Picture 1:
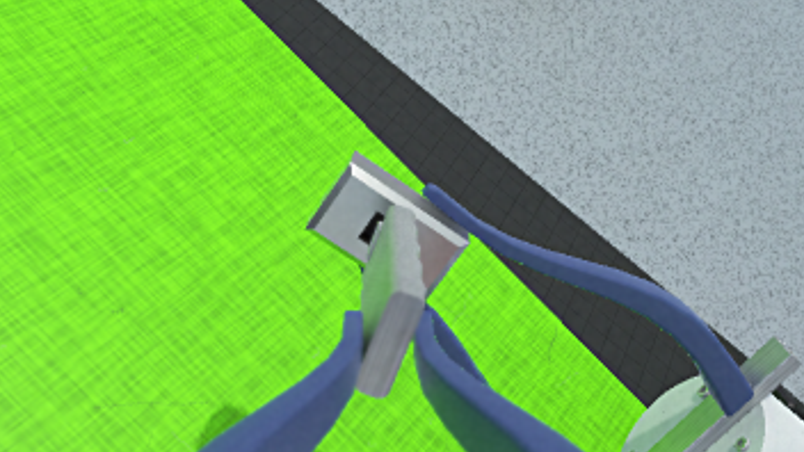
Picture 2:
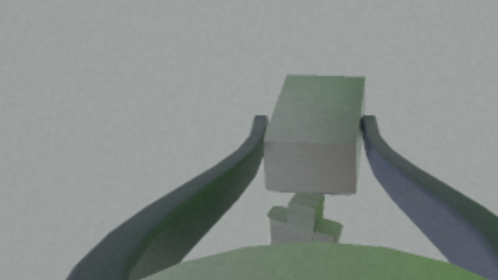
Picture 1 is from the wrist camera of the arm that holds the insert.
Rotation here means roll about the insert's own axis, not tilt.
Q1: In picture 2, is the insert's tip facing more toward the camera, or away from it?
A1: toward
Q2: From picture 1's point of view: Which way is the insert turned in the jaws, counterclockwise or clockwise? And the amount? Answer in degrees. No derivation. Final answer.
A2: clockwise, 22°
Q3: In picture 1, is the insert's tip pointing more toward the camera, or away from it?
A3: away
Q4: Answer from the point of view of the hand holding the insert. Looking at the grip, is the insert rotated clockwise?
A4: yes
